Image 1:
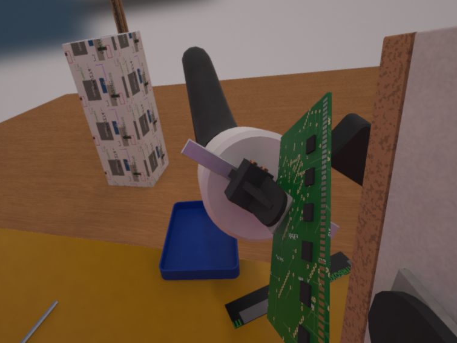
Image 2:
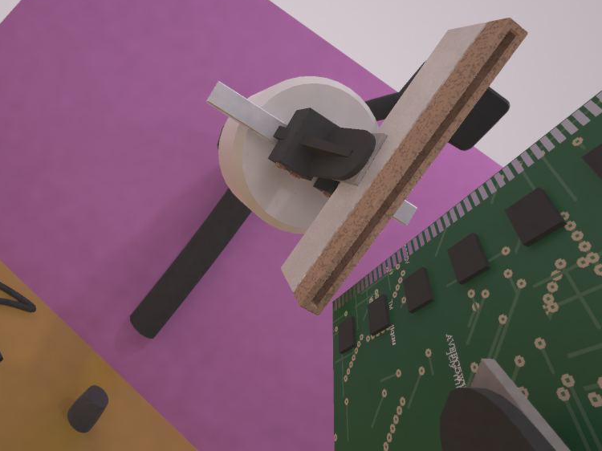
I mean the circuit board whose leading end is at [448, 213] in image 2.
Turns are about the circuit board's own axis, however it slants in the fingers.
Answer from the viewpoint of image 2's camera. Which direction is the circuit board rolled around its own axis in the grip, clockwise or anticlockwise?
Clockwise

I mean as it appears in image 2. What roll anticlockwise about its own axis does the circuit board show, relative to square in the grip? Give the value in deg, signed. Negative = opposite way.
-17

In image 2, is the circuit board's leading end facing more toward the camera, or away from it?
Away

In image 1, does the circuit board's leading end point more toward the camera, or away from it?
Toward
